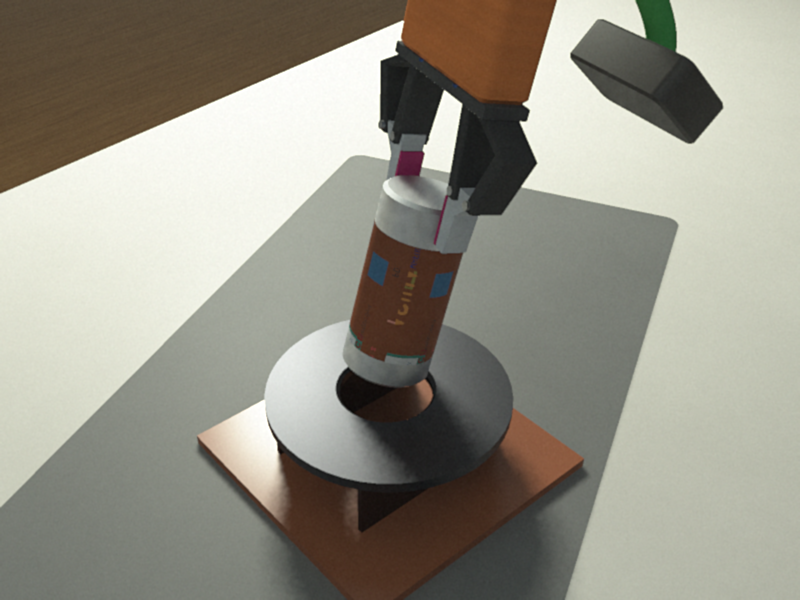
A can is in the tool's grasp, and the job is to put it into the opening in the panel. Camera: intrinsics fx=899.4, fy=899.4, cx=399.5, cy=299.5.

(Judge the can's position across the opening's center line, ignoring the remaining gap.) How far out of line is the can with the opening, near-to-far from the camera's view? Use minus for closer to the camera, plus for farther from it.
+8.6 mm
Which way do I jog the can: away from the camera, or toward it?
toward
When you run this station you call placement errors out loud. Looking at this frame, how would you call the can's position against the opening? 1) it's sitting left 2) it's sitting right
1
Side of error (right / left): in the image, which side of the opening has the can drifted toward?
Left
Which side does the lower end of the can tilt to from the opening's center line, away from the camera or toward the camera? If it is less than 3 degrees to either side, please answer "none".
Toward
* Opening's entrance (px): [386, 387]
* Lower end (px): [384, 364]
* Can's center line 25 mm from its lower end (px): [395, 325]
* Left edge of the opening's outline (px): [339, 386]
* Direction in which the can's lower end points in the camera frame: [-0.23, 0.87, 0.44]
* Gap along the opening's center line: 8.8 mm
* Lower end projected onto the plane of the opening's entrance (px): [384, 376]
